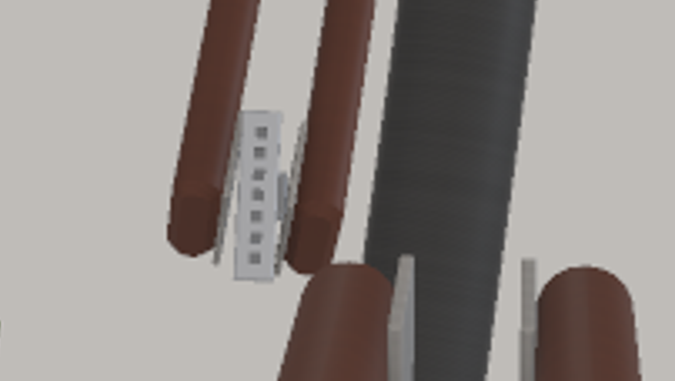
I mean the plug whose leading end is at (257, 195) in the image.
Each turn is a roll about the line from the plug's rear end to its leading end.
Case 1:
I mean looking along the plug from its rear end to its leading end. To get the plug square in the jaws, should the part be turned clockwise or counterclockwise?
Counterclockwise

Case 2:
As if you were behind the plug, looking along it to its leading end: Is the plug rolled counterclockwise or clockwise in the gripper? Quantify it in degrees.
Clockwise, 7.0°
